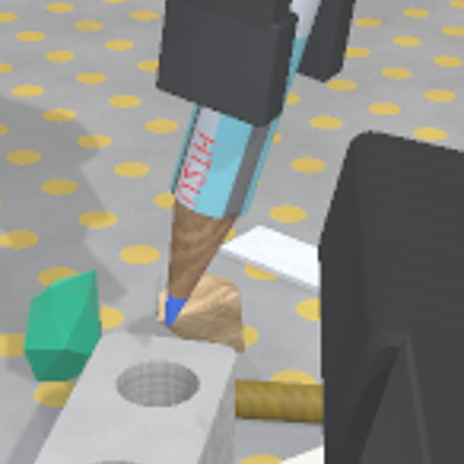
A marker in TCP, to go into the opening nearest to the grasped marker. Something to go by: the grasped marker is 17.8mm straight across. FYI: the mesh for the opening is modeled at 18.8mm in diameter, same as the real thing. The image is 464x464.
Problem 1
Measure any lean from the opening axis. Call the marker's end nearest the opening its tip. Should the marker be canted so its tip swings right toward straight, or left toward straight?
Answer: Right

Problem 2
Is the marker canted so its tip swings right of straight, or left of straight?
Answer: Left

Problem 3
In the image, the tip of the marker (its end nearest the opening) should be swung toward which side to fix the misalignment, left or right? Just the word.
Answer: right

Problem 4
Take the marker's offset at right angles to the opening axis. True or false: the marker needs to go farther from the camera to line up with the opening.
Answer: False

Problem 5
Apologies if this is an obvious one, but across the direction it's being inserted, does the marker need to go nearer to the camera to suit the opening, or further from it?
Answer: nearer

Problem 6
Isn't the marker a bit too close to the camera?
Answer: No

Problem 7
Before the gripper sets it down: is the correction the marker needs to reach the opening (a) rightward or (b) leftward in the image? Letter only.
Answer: b

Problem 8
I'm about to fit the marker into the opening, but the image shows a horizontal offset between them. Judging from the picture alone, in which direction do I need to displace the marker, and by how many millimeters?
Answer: Left, 2.5 mm.

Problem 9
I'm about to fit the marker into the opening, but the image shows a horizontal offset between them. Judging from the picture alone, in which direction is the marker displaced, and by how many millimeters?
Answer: Right, 2.5 mm.
